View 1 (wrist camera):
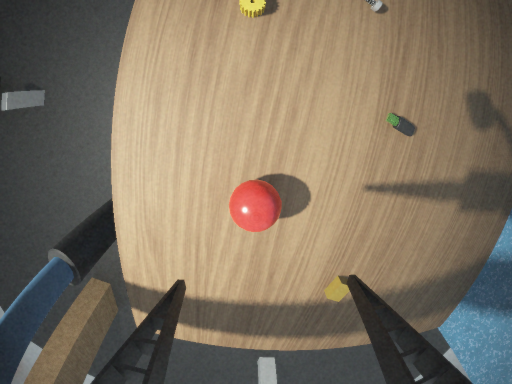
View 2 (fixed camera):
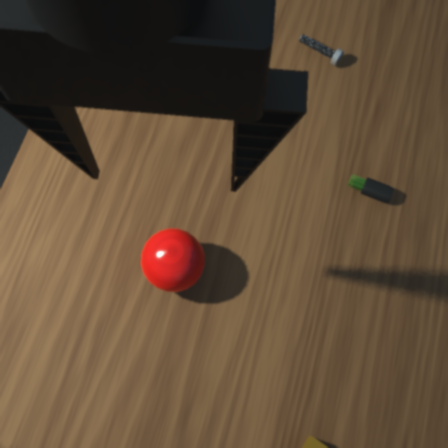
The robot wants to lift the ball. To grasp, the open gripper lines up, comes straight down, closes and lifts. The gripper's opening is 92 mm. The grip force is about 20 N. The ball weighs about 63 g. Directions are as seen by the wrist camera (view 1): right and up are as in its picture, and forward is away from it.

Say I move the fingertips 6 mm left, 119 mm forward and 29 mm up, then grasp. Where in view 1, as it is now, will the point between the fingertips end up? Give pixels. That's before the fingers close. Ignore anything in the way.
[257, 212]

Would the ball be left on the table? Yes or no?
Yes

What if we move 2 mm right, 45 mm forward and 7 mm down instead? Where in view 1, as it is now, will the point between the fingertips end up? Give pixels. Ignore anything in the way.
[267, 270]

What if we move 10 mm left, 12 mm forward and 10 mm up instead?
[251, 261]
